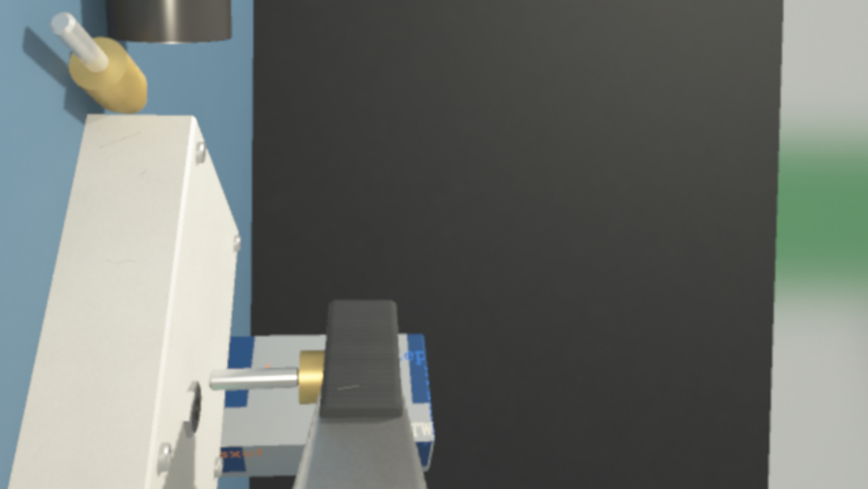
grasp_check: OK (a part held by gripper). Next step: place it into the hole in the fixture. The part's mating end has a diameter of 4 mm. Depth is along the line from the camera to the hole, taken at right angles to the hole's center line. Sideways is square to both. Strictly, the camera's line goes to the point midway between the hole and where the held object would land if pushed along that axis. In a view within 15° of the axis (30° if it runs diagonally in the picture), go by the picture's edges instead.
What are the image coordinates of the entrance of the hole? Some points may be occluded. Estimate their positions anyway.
[196, 408]

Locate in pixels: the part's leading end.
[209, 380]

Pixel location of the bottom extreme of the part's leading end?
[209, 387]

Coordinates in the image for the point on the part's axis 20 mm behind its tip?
[309, 376]

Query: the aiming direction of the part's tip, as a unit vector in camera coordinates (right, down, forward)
[-0.99, -0.01, -0.12]

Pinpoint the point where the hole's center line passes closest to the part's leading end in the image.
[207, 408]

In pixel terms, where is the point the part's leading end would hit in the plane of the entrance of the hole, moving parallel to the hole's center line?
[199, 380]

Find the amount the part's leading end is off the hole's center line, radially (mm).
5.3 mm
